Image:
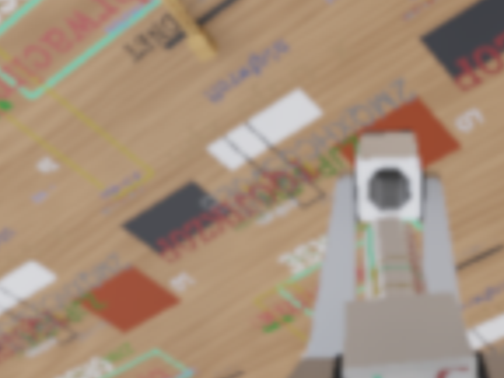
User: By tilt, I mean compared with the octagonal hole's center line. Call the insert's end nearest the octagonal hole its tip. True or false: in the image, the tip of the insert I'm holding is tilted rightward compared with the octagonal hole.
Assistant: False

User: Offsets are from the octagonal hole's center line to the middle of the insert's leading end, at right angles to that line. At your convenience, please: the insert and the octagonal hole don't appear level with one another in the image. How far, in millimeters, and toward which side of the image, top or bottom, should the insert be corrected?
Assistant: Toward the top, 4.8 mm
